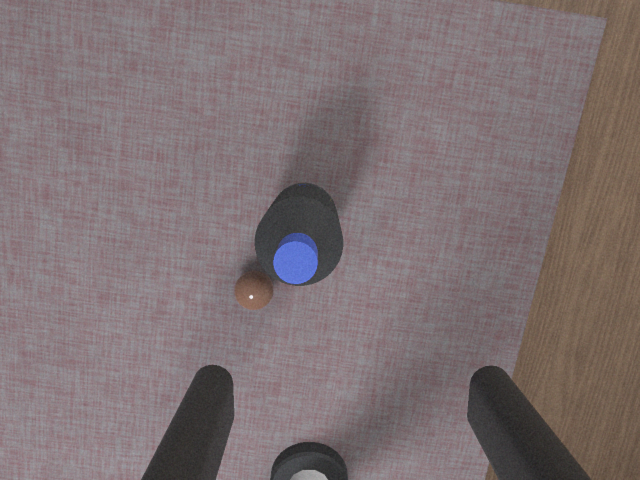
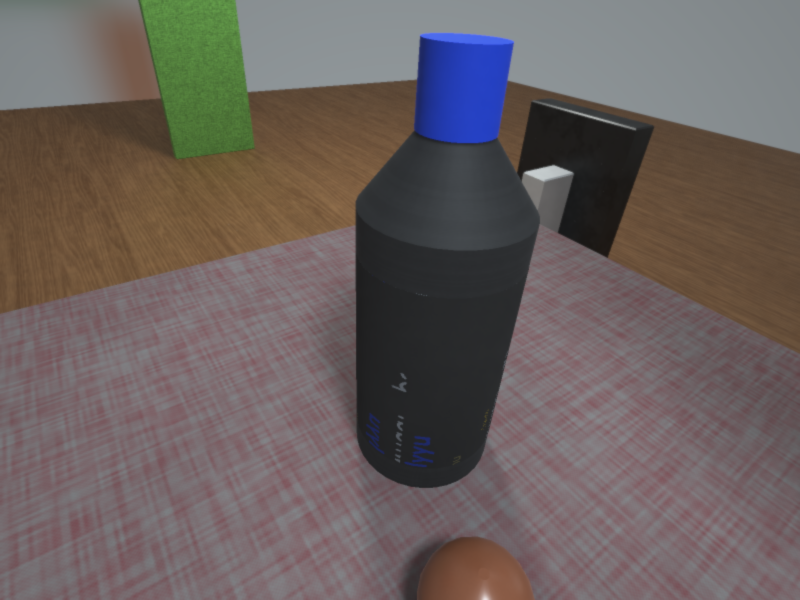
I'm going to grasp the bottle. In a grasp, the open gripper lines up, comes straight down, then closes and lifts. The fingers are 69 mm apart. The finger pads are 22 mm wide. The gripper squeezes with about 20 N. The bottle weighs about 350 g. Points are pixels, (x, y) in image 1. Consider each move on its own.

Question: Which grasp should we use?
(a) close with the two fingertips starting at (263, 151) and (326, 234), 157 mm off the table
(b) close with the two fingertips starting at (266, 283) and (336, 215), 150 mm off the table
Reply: (b)
